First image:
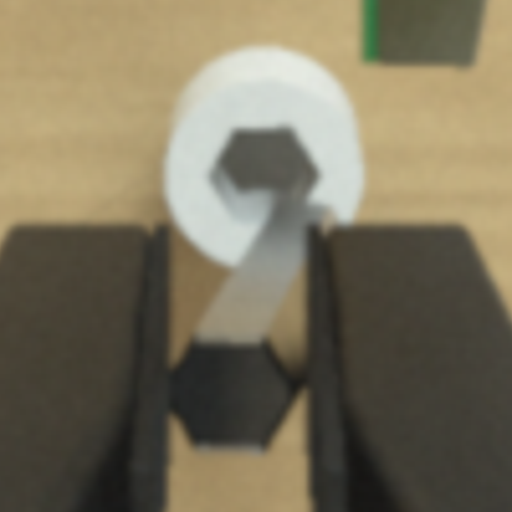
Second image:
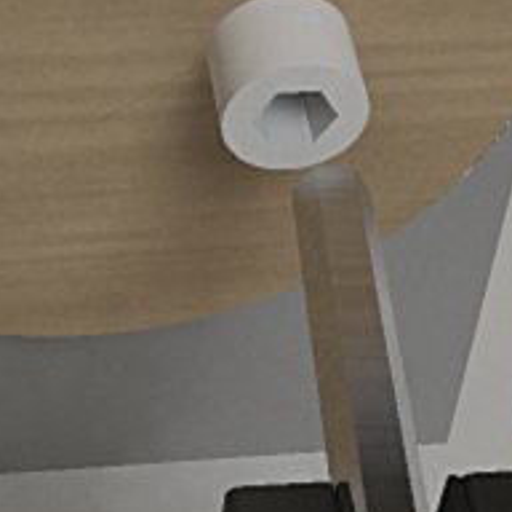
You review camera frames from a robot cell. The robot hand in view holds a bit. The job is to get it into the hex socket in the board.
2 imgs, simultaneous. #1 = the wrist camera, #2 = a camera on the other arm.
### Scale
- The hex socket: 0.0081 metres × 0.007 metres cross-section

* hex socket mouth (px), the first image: [264, 175]
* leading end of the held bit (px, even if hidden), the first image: [303, 248]
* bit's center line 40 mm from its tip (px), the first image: [244, 364]
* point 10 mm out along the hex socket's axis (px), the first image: [265, 216]
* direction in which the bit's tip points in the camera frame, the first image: [0.10, -0.07, 0.99]
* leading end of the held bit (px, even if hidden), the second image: [330, 189]
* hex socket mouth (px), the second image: [295, 118]
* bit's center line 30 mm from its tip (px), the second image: [369, 432]
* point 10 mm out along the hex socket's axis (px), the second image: [314, 199]
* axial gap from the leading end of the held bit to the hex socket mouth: 6 mm
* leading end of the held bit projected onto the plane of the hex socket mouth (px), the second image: [318, 143]
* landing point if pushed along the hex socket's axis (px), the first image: [301, 223]
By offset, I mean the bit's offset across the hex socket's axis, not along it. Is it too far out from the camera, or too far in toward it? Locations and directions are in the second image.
Too far out from the camera, 4 mm.
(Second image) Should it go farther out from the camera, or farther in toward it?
Farther in toward the camera, 4 mm.
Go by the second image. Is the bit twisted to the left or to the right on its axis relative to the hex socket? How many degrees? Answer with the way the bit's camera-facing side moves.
right, 1°
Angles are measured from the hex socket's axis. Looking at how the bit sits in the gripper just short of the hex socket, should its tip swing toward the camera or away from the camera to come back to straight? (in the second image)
Its tip should swing 9° toward the camera.
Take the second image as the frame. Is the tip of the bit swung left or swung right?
It's swung right.
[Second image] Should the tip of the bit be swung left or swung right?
It should be swung left.
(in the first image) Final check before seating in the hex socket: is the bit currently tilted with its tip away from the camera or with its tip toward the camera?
It is tilted with its tip 8° away from the camera.
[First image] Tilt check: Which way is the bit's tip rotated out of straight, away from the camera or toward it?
The tip is rotated 8° away from the camera.
